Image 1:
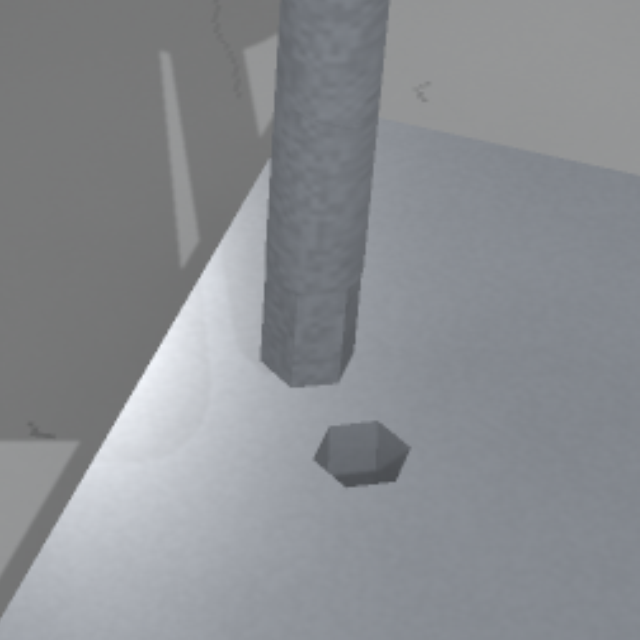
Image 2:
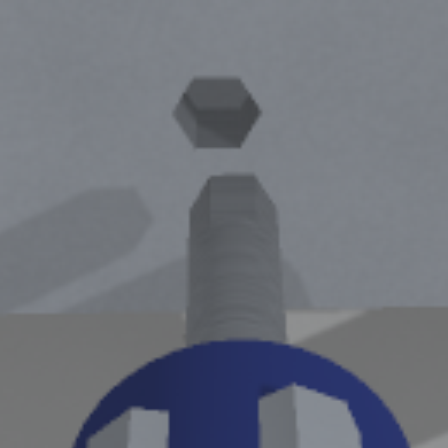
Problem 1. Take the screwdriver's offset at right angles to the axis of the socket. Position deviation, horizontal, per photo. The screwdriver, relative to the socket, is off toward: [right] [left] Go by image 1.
Left
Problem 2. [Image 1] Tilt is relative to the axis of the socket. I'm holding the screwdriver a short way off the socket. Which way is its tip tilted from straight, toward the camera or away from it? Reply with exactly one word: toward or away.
away
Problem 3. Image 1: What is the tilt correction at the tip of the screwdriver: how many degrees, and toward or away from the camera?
2° toward the camera
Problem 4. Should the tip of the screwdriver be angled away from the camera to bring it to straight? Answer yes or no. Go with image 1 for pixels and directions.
no
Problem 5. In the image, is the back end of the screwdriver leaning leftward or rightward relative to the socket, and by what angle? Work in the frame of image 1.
Rightward, 2°
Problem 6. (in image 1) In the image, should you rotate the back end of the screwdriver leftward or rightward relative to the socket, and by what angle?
Leftward, 2°
